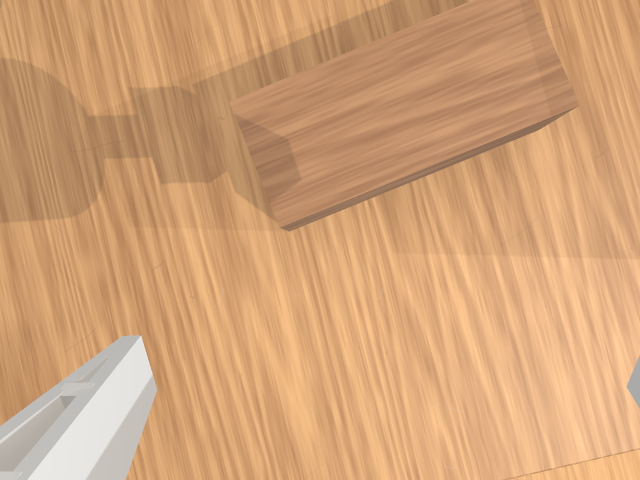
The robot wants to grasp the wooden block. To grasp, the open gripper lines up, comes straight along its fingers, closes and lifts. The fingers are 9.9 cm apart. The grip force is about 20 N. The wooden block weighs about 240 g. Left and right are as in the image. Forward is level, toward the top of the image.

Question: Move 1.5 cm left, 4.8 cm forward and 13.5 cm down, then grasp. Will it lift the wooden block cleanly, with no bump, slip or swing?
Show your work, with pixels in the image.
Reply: Open fingertips: [233, 203] and [425, 199]
Their height above the table: 2.1 cm
Way in: clear.
The fingers overlap it by 2.5 cm from their tips.
They meet a corner or a slope.
That's too steep for friction to hold.
Answer: No

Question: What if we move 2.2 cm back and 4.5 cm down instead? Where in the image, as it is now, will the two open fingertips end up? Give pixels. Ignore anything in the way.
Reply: [211, 396] and [535, 394]

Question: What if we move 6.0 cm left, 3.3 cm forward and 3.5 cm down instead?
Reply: [2, 217] and [338, 210]

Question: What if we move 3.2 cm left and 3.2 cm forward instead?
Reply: [2, 212] and [472, 202]

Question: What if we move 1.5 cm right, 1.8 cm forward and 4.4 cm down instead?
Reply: [257, 269] and [586, 264]

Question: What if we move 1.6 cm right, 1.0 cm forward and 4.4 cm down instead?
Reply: [262, 296] and [591, 291]
